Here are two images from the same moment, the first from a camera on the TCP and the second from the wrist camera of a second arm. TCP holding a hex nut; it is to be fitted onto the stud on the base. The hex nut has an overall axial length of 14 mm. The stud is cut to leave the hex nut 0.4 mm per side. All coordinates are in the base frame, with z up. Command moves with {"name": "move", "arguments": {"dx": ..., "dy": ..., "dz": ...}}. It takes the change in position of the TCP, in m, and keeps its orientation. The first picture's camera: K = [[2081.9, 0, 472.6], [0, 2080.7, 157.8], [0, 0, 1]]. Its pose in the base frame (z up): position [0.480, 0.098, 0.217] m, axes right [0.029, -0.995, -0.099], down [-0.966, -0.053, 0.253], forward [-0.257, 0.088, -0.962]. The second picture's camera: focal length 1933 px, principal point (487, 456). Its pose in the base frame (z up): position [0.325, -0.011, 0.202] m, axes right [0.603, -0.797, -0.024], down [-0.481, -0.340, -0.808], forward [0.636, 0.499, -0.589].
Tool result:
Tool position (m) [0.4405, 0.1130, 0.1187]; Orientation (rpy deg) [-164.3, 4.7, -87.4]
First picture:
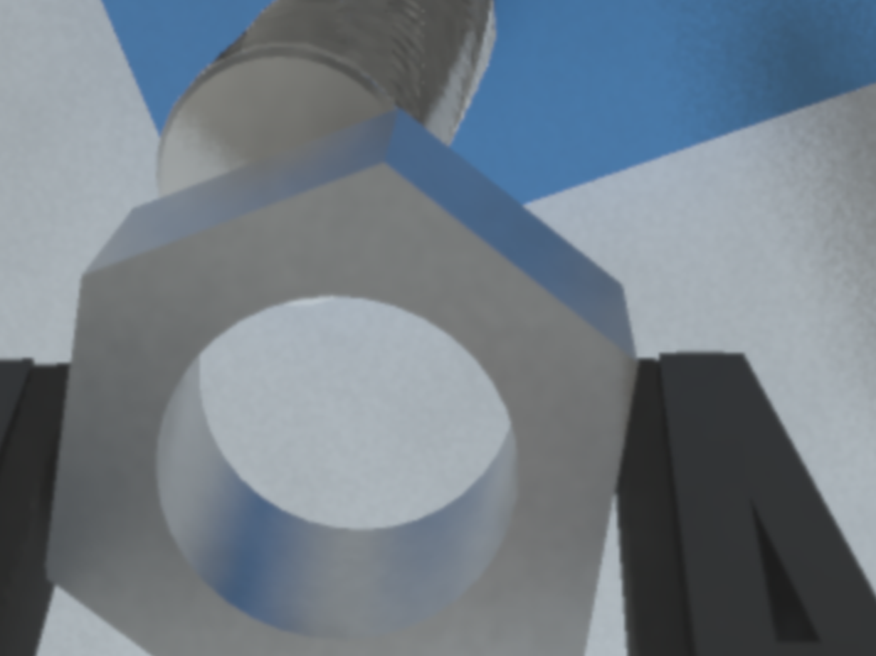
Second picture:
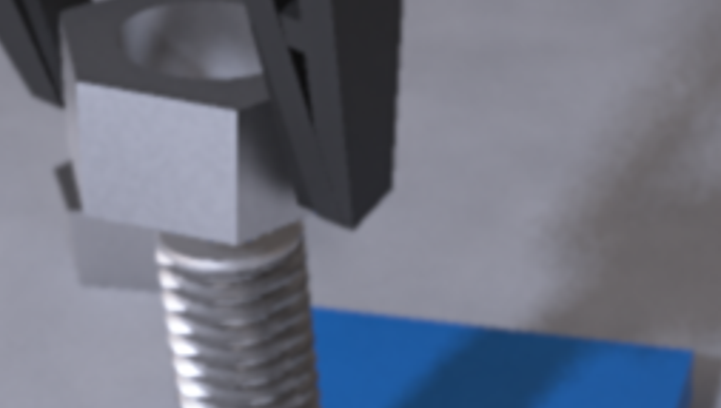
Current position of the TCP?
[0.4405, 0.1130, 0.1187]
